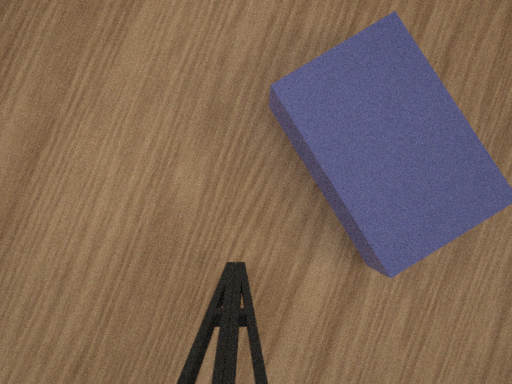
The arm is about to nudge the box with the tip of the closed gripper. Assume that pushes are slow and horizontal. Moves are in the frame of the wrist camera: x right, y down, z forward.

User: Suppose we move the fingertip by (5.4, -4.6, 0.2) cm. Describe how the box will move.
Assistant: It slides along with almost no turn.

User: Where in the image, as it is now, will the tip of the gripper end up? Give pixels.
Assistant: (359, 162)
